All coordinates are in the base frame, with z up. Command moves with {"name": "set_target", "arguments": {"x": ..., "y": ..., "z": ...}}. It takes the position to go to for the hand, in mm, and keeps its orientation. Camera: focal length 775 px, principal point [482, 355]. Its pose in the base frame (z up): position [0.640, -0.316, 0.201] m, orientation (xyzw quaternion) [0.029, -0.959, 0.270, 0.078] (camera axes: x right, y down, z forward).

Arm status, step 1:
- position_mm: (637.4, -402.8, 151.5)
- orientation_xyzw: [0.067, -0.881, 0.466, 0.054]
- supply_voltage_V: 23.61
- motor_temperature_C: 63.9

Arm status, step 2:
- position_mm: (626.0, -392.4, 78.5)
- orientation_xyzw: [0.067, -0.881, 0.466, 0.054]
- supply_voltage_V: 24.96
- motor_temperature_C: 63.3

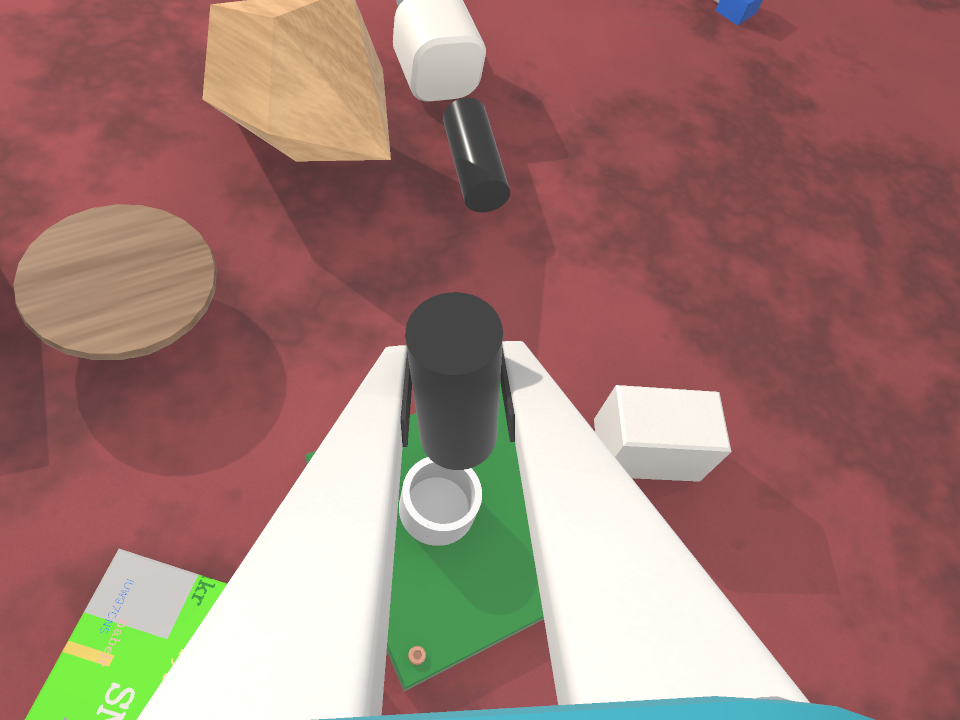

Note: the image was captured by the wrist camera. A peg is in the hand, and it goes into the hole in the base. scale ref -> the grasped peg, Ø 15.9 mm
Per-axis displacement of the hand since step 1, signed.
(-11.4, 10.4, -73.0)
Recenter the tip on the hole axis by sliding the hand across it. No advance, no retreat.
{"name": "set_target", "arguments": {"x": 624.4, "y": -395.7, "z": 78.5}}
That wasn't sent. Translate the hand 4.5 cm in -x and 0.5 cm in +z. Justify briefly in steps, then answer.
Now at (626.0, -392.4, 78.5)
Move by (-45.0, 0.0, 5.0)
x: 626.0 - 45.0 = 581.0
y: -392.4 + 0.0 = -392.4
z: 78.5 + 5.0 = 83.5
Final answer: {"name": "set_target", "arguments": {"x": 581.0, "y": -392.4, "z": 83.5}}
